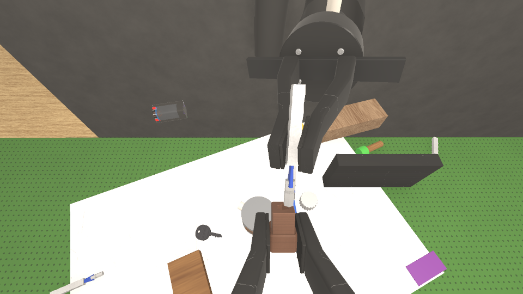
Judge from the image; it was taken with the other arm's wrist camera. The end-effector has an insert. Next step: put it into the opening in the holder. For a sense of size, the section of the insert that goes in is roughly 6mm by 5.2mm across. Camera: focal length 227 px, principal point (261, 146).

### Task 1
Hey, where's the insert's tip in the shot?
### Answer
(288, 204)
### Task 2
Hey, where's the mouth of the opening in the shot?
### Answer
(282, 207)
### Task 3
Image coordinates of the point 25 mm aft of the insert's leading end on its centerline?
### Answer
(291, 163)
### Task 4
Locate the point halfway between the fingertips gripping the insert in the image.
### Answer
(290, 159)
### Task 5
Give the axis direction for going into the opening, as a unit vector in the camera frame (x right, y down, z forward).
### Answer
[0.00, 0.97, 0.23]
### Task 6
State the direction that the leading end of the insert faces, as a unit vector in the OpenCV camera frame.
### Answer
[-0.05, 0.97, 0.23]
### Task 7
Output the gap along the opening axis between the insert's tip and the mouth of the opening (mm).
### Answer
2 mm
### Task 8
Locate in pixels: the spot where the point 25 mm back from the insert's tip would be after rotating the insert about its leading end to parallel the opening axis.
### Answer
(289, 163)
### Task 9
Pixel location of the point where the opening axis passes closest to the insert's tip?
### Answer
(282, 204)
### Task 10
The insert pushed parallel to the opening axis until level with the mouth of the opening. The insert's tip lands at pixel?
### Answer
(288, 207)
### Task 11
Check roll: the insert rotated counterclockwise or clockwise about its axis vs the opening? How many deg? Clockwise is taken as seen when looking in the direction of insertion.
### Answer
Hard to tell from this view: probably between 17° clockwise and 28° counterclockwise. I'd look again from closer, or from another side.
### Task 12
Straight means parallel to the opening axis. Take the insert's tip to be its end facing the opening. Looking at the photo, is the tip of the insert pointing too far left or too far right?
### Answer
It's pointing too far left.
